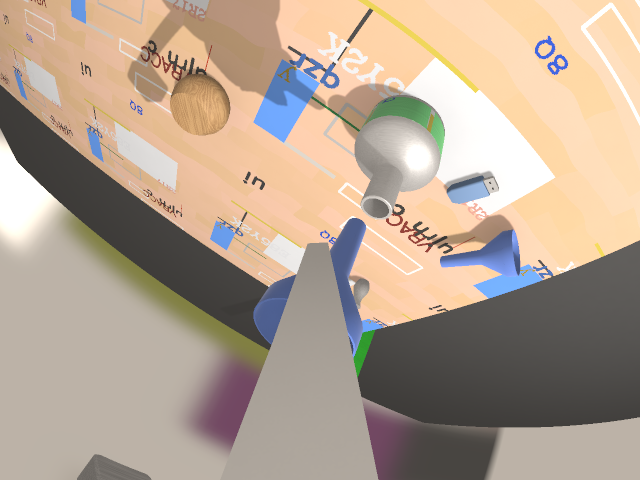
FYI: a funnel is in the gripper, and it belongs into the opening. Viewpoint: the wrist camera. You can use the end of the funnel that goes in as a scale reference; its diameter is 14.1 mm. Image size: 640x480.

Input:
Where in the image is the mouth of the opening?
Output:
(376, 208)

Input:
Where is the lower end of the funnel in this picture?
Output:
(356, 226)

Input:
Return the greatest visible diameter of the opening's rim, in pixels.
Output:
27 px

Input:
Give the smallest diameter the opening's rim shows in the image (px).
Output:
18 px

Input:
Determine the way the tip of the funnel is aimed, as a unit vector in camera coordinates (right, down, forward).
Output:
[0.35, -0.59, 0.73]

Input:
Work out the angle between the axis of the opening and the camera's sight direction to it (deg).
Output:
48°

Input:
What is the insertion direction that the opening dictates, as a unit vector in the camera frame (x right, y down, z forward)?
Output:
[0.38, -0.75, 0.53]

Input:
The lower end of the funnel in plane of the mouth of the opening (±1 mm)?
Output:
no

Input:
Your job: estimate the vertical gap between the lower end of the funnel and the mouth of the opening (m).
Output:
0.0144 m

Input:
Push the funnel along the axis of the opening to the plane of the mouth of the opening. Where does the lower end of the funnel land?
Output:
(364, 208)

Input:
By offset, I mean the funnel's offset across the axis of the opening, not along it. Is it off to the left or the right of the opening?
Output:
left

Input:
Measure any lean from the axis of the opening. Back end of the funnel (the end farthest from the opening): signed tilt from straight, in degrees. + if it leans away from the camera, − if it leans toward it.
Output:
-15°

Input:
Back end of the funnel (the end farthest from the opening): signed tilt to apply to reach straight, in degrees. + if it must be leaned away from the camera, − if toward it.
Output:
15°

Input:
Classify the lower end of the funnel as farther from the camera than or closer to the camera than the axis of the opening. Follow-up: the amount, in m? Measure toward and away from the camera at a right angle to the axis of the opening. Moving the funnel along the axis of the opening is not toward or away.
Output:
farther, 0.0040 m

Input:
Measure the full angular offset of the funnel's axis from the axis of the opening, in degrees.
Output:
15°
